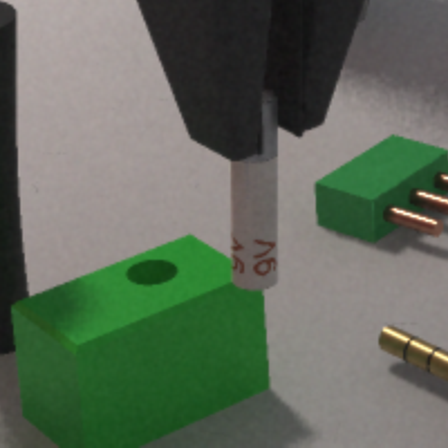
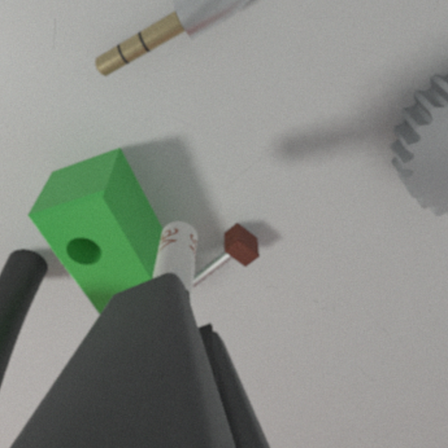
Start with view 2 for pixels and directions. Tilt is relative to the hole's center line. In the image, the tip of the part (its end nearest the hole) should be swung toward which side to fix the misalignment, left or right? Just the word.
left
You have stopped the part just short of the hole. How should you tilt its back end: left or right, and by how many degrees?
Right, 2.3°
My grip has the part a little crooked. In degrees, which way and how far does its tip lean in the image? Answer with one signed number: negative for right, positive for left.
-2.3°
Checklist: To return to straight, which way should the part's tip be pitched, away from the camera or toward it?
The tip should be pitched 3.1° toward the camera.
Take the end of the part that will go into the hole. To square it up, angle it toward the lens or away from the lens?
Toward the lens
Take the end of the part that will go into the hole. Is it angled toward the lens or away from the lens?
Away from the lens
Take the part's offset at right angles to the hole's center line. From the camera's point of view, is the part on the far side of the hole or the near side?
The near side
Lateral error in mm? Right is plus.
28.4 mm
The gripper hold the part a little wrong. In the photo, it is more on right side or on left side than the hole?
Right side
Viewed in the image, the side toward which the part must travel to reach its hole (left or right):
Left
